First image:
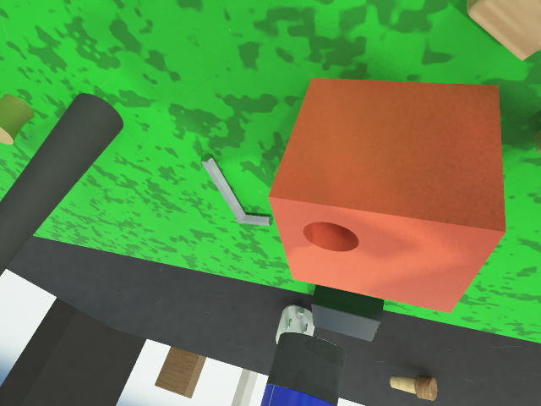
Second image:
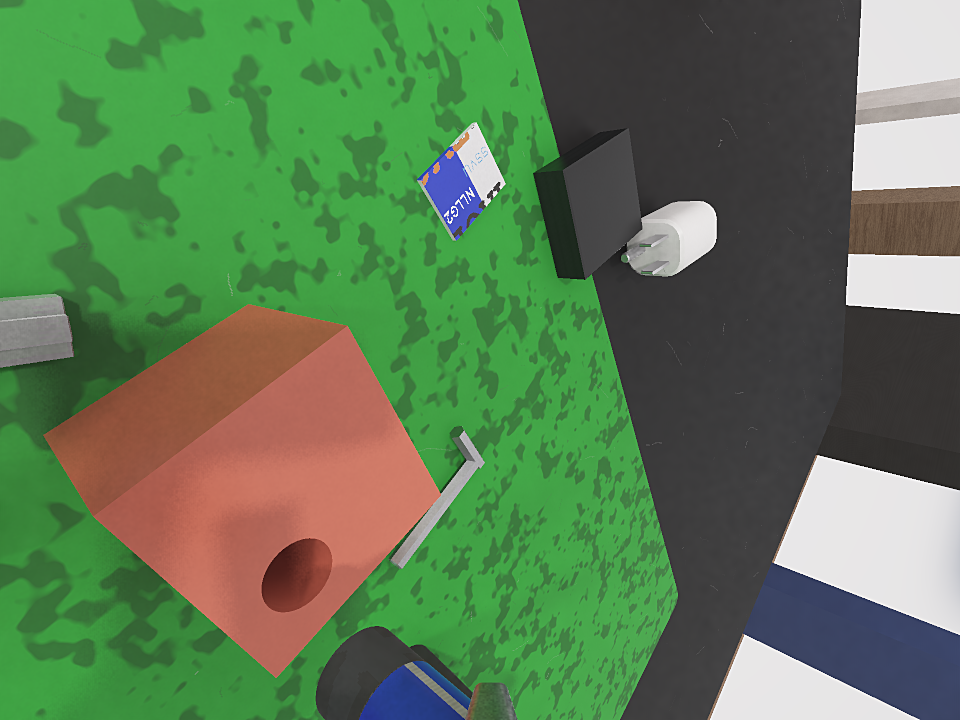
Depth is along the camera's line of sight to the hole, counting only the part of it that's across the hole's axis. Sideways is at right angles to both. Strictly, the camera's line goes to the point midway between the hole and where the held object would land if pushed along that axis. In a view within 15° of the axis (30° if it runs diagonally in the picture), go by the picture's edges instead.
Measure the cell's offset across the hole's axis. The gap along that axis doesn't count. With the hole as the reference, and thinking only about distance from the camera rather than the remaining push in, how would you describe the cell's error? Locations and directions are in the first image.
Closer to the camera than the target
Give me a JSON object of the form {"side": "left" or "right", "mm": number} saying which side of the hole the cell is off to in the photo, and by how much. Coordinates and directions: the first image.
{"side": "right", "mm": 1.7}
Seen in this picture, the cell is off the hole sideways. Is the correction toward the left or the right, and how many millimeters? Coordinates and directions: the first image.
Toward the left, 1.7 mm
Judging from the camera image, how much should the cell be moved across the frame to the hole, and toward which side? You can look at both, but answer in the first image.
1.7 mm toward the left
